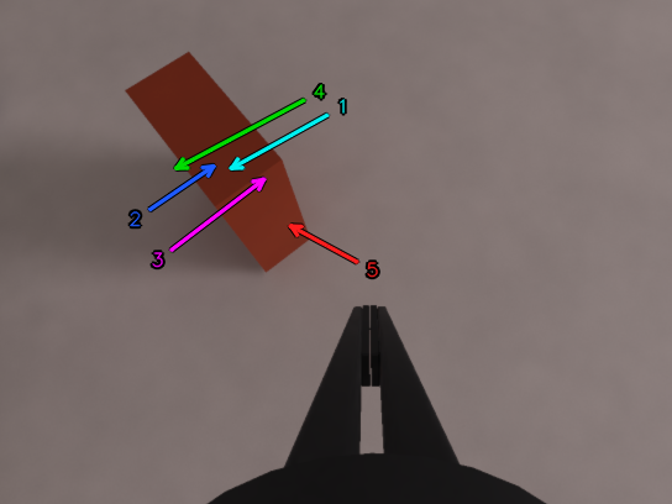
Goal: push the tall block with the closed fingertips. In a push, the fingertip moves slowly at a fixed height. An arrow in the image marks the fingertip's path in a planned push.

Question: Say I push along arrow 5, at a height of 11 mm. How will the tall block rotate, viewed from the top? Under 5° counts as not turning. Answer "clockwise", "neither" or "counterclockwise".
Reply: neither
